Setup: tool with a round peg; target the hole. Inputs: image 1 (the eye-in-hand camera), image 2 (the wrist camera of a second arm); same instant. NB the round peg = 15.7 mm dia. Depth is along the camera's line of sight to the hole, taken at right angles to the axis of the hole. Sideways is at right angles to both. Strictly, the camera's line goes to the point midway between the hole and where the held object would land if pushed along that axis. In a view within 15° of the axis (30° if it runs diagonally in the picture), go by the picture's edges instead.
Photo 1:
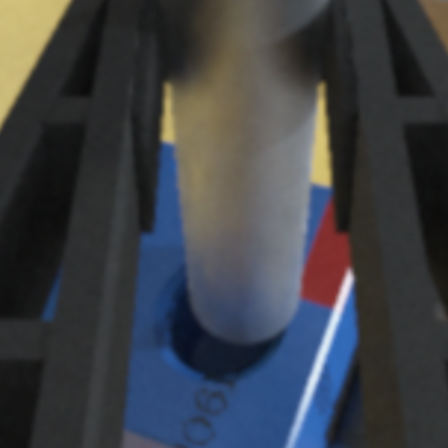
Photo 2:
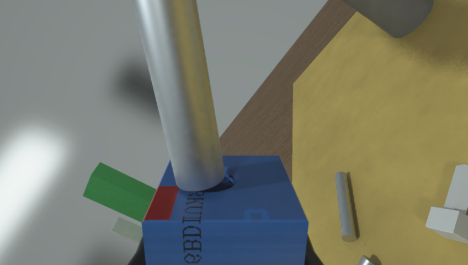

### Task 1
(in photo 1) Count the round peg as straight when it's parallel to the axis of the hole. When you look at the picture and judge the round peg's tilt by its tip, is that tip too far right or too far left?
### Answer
The tip is too far left.
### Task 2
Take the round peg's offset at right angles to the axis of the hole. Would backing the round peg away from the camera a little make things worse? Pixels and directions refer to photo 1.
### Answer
Yes
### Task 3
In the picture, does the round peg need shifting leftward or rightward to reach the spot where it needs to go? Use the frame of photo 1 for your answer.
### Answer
It needs shifting leftward.
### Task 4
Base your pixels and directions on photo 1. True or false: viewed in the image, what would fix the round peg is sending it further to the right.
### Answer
False
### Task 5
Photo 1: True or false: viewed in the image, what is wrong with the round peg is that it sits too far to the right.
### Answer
True
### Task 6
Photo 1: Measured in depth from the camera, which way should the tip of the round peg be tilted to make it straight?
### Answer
Toward the camera
